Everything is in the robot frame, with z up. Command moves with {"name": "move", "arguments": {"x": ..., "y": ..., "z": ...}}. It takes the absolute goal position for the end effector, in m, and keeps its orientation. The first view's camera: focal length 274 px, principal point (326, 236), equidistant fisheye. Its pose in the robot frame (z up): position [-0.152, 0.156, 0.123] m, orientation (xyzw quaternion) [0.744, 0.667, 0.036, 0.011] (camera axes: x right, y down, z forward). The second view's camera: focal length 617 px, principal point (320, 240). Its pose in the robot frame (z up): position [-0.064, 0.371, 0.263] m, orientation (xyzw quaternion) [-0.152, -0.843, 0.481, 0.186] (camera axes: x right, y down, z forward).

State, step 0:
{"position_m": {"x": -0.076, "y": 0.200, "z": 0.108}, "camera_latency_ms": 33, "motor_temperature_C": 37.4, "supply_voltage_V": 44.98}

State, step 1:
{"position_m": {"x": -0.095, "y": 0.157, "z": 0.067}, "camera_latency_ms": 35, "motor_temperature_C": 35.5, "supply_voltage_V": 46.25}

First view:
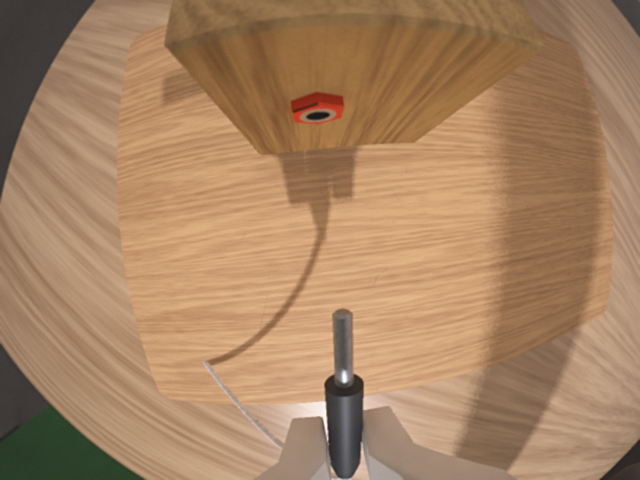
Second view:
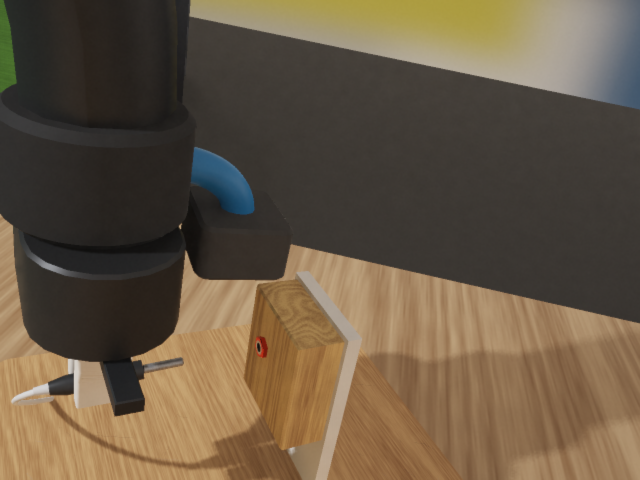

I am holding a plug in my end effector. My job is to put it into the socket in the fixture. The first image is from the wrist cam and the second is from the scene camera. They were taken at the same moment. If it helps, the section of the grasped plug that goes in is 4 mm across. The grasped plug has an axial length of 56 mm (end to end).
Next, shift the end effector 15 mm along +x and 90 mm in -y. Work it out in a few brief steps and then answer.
Now at {"x": -0.095, "y": 0.157, "z": 0.067}
Move by {"x": 0.015, "y": -0.090, "z": 0.000}
x: -0.095 + 0.015 = -0.080
y: 0.157 - 0.090 = 0.067
z: 0.067 + 0.000 = 0.067
Answer: {"name": "move", "arguments": {"x": -0.080, "y": 0.067, "z": 0.067}}
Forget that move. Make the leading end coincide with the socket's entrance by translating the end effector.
{"name": "move", "arguments": {"x": -0.132, "y": 0.156, "z": 0.067}}
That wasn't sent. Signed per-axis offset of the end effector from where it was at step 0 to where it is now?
{"x": -0.019, "y": -0.043, "z": -0.041}
